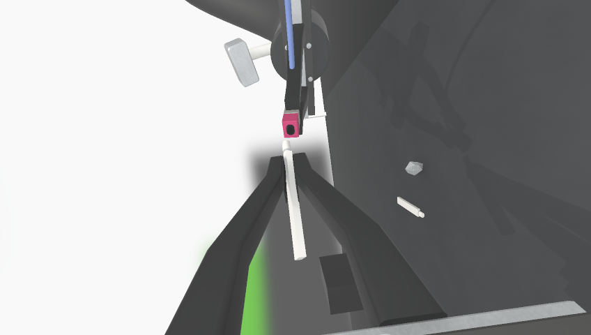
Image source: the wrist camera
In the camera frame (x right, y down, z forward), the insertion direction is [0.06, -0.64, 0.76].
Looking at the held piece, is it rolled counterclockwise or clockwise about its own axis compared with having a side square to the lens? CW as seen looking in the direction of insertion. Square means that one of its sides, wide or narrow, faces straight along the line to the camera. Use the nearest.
clockwise
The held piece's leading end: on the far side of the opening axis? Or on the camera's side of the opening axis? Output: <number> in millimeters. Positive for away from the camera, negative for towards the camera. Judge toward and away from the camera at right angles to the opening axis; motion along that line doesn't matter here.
9
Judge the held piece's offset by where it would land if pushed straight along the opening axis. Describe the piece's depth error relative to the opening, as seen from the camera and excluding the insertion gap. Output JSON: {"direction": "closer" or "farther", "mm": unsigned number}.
{"direction": "farther", "mm": 9}
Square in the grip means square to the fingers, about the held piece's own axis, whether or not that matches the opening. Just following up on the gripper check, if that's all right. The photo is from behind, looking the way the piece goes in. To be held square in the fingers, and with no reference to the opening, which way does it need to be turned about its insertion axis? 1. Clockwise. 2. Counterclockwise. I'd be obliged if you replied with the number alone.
2
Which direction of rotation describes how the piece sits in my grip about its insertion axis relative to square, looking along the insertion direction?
Clockwise
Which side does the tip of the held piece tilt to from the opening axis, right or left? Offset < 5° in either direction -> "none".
left
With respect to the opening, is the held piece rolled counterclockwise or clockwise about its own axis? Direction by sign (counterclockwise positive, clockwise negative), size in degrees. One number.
-15
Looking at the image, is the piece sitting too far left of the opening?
Yes
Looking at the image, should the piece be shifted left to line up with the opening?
No
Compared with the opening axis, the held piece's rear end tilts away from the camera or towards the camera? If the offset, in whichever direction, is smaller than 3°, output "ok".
away
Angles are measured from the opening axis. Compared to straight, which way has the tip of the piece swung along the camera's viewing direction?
Toward the camera
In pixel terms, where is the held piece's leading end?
[285, 143]
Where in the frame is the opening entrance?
[290, 129]
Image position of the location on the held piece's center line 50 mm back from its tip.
[294, 214]
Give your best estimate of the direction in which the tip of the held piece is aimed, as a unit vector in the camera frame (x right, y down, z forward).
[-0.12, -0.88, 0.47]
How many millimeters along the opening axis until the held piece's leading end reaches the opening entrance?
3 mm
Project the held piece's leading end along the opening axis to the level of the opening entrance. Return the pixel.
[286, 141]
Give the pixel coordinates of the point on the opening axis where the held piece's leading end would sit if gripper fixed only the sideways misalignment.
[290, 131]
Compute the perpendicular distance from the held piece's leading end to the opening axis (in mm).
9 mm
